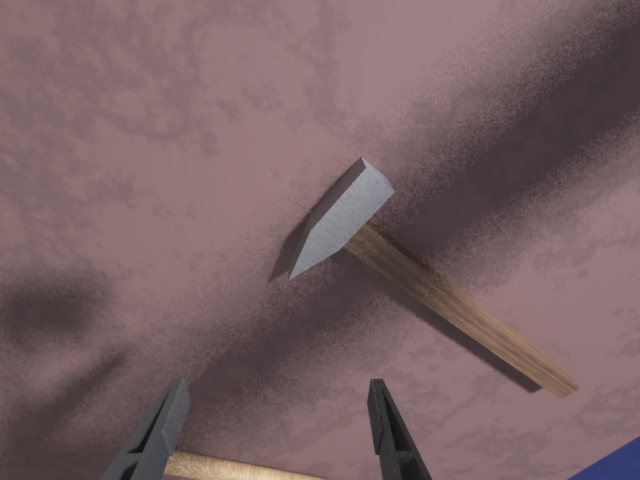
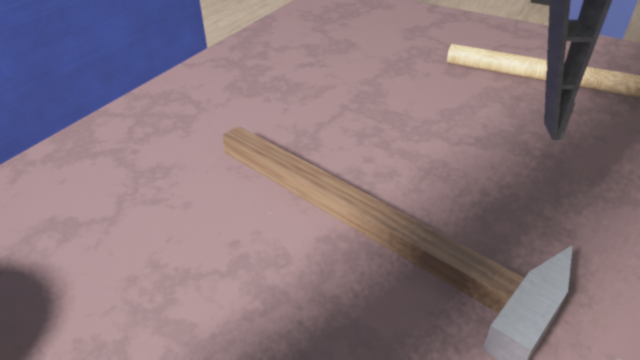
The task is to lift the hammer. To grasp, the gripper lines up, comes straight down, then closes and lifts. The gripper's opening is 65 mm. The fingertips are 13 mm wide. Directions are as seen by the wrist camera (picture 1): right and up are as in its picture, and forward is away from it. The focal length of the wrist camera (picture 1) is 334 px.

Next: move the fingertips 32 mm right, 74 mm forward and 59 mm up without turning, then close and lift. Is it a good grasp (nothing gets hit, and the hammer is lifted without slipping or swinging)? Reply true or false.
true

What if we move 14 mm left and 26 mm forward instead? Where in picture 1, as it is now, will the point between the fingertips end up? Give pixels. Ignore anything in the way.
(253, 364)

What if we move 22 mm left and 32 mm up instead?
(218, 302)

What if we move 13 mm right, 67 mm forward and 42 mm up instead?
(317, 261)

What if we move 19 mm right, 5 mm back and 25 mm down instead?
(333, 470)

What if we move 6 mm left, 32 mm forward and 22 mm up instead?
(273, 311)

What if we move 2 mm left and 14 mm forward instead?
(279, 375)

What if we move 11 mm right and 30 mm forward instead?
(310, 360)
